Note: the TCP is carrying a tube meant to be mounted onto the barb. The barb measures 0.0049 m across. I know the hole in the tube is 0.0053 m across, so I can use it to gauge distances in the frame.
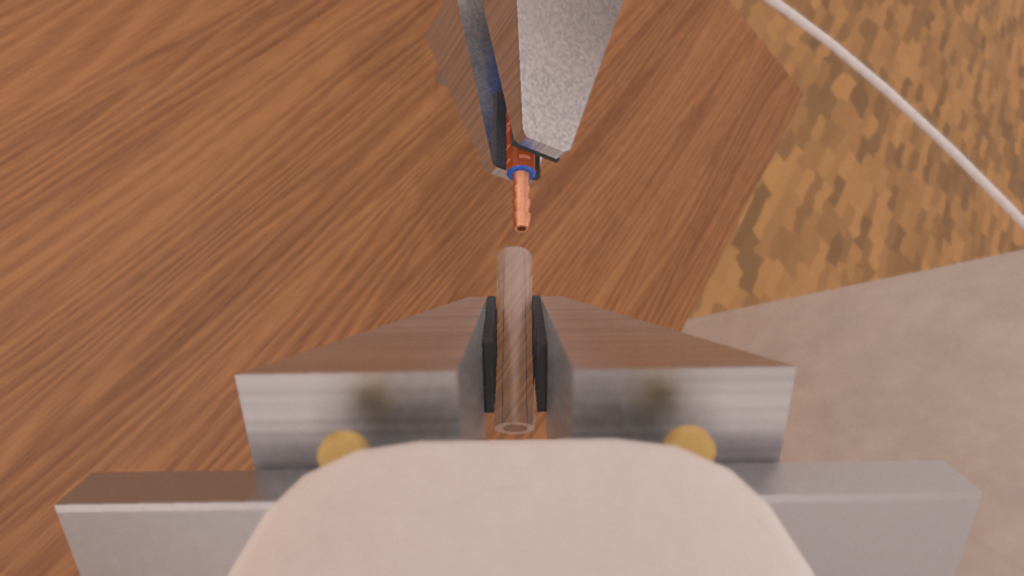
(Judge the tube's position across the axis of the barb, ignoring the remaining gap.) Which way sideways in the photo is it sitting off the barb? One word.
left
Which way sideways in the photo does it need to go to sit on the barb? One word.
right
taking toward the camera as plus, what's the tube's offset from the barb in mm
+2.4 mm
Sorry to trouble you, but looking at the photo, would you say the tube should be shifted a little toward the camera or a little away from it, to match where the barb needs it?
away
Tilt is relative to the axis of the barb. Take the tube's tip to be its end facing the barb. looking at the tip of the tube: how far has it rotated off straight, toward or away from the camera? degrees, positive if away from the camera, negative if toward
+8°
